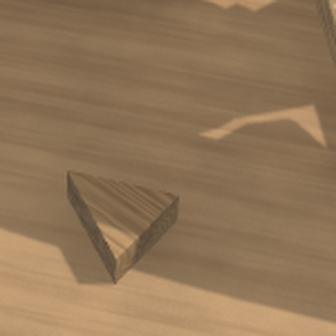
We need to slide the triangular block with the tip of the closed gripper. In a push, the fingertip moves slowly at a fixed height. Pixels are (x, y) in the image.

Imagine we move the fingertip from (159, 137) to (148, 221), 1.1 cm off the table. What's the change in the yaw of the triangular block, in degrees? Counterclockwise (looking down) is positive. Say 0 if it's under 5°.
-41

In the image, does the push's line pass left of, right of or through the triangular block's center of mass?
Right of it

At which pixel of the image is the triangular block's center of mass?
(120, 220)
